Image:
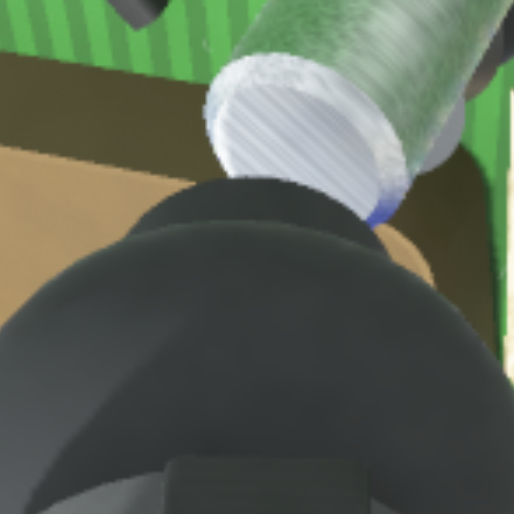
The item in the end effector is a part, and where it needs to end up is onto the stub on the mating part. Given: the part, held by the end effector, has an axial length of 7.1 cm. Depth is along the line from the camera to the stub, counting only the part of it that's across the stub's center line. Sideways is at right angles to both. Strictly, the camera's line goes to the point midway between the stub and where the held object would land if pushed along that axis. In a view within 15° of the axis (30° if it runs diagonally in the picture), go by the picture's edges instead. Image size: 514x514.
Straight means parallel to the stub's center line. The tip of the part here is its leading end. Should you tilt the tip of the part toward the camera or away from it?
toward

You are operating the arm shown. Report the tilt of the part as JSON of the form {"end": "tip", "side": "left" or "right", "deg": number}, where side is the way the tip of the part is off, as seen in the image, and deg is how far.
{"end": "tip", "side": "left", "deg": 14}

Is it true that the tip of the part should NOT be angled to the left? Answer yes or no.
yes

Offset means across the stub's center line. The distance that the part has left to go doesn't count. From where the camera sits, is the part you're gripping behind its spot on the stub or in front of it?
Behind

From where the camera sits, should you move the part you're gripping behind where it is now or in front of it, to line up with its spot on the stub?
In front

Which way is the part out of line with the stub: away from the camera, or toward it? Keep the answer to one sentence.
It is out of line away from the camera.

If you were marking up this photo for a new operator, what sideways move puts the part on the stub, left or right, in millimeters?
Left, 3.9 mm
